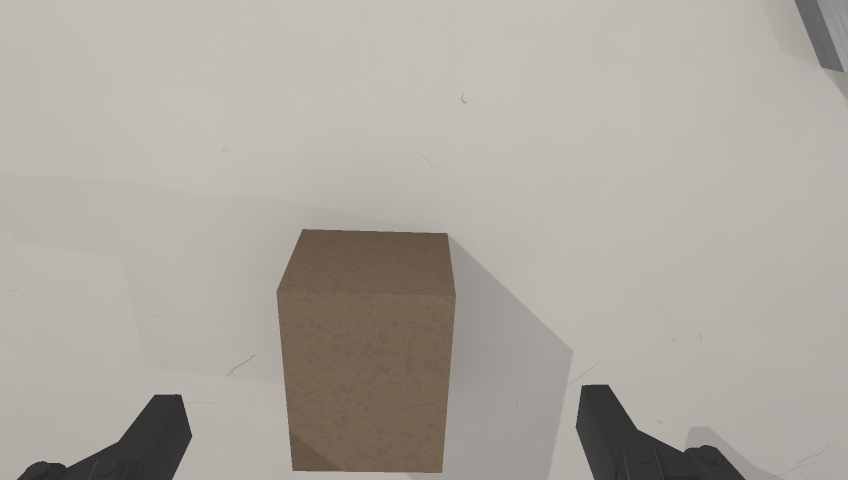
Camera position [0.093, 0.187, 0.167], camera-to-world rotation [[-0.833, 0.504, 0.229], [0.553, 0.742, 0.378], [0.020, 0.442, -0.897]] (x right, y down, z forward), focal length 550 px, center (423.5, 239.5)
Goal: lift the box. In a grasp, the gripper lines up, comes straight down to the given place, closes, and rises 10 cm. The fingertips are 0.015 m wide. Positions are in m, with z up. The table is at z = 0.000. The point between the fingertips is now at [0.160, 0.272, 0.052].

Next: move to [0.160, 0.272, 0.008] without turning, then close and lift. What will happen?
It's held firmly, and lifts cleanly.
